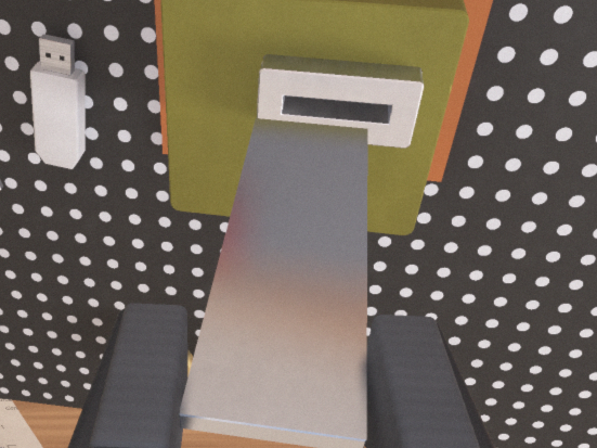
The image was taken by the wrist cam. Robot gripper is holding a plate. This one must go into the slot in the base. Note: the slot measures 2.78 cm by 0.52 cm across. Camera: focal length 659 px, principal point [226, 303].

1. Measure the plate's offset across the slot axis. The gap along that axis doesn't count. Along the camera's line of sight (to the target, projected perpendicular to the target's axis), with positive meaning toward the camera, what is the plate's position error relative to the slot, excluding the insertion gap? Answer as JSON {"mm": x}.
{"mm": 4}
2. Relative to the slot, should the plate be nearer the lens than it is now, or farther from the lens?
Farther
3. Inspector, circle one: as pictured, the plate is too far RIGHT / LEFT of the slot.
Left
